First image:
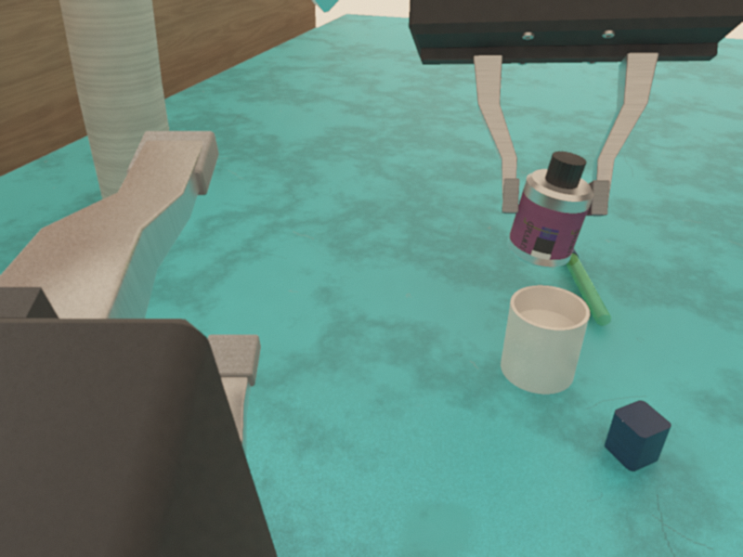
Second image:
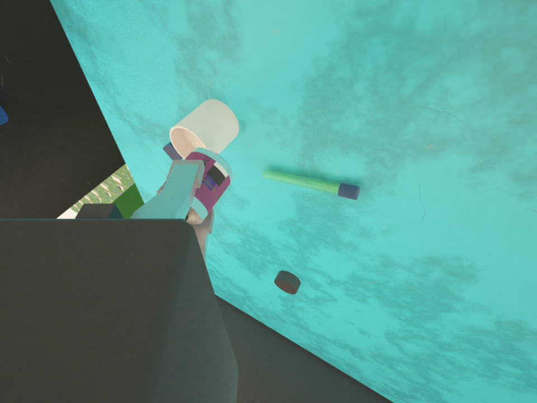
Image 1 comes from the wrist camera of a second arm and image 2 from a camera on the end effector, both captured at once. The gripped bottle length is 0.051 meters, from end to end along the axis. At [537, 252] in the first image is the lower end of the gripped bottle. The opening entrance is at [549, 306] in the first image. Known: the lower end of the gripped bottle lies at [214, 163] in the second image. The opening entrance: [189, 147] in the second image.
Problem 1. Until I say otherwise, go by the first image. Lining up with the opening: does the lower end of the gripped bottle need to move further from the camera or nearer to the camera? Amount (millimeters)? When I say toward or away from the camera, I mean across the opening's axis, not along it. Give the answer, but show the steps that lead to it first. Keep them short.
The first image: leading end at [537, 252], opening at [549, 306]
The second image: leading end at [214, 163], opening at [189, 147]
Let g be the gap along the axis, d the offset away from the first image's camera, and s the offset to the right in the first image
s ≈ -10.4 mm
In the first image it looks 25.2 mm out along the axis: 0.83 g + 0.55 d + 0.01 s = 25.2
In the second image it looks -4.5 mm out along the axis: 0.86 g - 0.31 d + 0.41 s = -4.5
Solving: g = 10.6 mm, d = 30.1 mm
Answer: 30.1 mm nearer
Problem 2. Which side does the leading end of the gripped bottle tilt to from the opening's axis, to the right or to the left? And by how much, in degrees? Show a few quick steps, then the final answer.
Leading end at [537, 252]
50 mm back along its center line: [568, 160]
If it were straight, that would be at [554, 158]
The difference has a component of 14.5 px to the right
At about 2.28 px/mm, that's 14.5 / 2.28 = 6.4 mm
Its back end leans asin(6.4 / 50) = 7° that way, so its leading end points to the left
Answer: 7° left
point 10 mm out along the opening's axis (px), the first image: [553, 288]
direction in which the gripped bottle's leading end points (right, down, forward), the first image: [-0.14, 0.82, 0.55]
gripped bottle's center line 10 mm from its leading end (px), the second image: [205, 174]
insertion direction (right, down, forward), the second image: [0.48, -0.68, 0.56]
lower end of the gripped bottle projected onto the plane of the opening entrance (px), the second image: [223, 154]
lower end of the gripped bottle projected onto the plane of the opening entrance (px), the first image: [534, 270]
